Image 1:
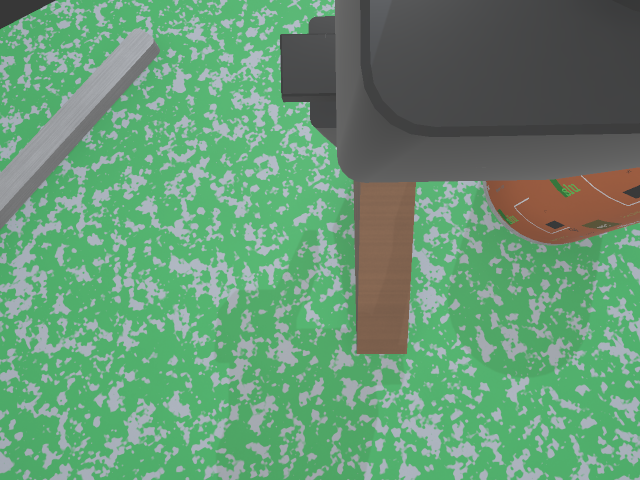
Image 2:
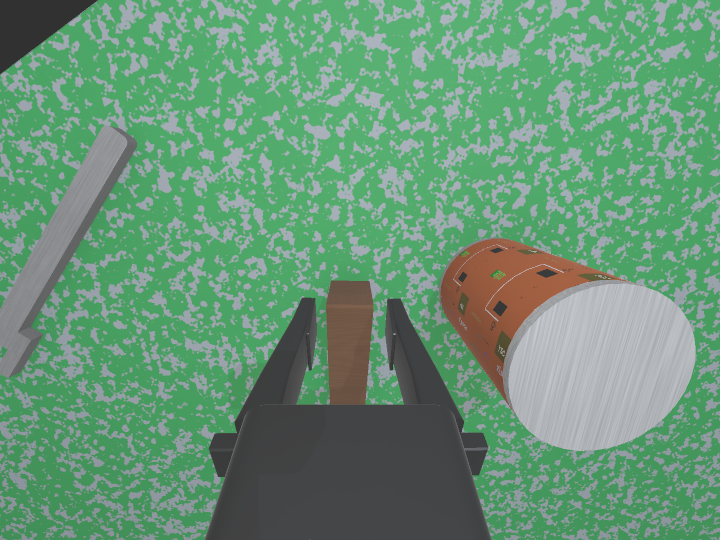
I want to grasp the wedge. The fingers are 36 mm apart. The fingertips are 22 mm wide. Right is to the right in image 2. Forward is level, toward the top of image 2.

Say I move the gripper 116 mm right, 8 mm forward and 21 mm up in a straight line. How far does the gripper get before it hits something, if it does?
About 31 mm
